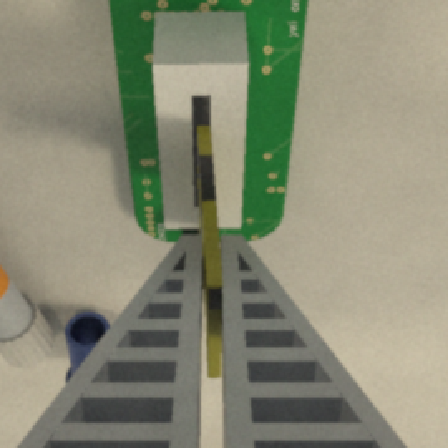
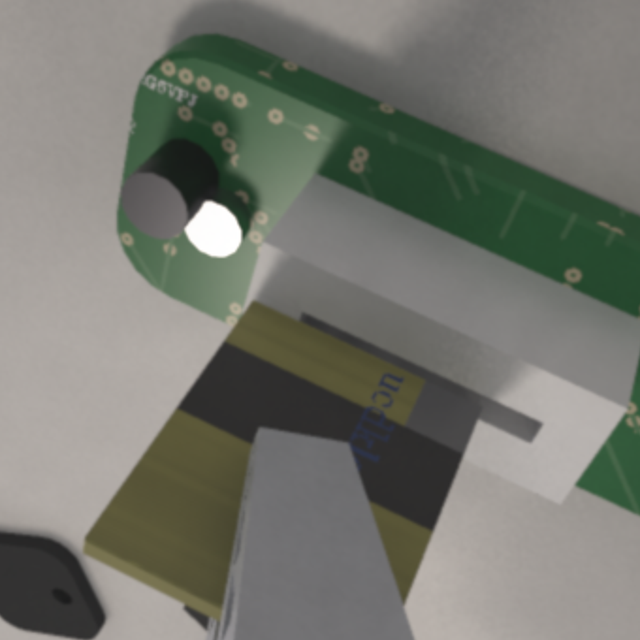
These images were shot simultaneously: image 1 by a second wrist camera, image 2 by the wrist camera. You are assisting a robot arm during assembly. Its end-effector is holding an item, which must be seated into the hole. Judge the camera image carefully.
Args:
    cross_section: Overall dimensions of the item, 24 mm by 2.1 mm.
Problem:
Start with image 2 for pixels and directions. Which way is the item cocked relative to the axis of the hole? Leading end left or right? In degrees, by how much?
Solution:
Right, 0.3°
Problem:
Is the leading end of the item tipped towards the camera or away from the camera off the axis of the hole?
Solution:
Towards
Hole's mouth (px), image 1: (201, 155)
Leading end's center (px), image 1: (204, 179)
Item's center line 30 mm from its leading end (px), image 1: (214, 325)
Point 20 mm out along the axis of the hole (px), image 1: (202, 247)
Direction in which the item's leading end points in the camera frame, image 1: [-0.05, -0.78, 0.63]
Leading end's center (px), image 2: (364, 359)
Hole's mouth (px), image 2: (416, 377)
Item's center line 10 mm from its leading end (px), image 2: (327, 426)
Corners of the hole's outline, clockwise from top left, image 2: (302, 311), (544, 423), (531, 444), (294, 334)
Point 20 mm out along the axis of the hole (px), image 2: (348, 523)
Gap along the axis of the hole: 0.2 mm
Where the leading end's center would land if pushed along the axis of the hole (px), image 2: (365, 357)
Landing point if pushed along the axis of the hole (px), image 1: (204, 178)
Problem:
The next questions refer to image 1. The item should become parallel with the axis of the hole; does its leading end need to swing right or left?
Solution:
Right
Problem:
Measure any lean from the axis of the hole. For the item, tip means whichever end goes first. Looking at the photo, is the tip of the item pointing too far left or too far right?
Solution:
It's pointing too far left.
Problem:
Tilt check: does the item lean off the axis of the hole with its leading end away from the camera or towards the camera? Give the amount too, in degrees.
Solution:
Towards, 0.3°
